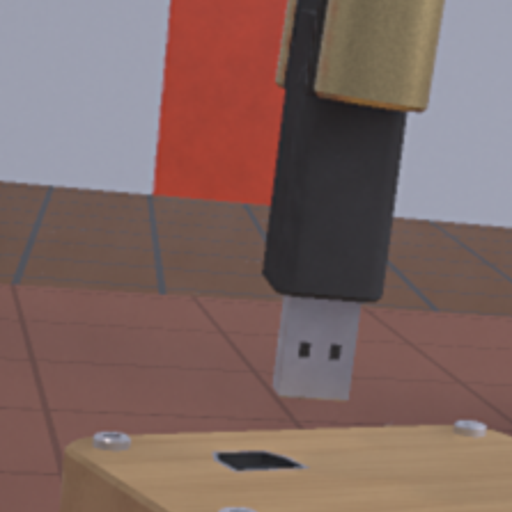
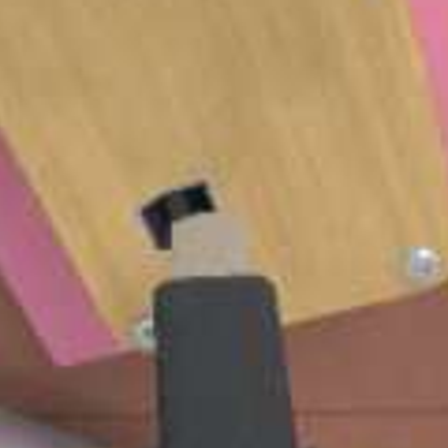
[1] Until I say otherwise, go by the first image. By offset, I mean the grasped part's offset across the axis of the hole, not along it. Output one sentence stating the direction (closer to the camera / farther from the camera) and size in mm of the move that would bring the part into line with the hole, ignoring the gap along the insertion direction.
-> Move it 1.7 mm farther from the camera.
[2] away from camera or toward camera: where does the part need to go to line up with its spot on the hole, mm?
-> away from camera, 1.7 mm
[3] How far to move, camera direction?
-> 1.7 mm away from the camera.
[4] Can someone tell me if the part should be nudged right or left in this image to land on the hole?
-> It should be nudged left.
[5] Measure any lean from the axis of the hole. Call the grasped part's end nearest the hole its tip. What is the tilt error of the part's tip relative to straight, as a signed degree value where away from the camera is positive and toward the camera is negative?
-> +3°
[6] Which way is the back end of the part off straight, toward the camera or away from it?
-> Toward the camera, by 3°.
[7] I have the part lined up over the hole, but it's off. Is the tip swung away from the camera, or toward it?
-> Away from the camera.
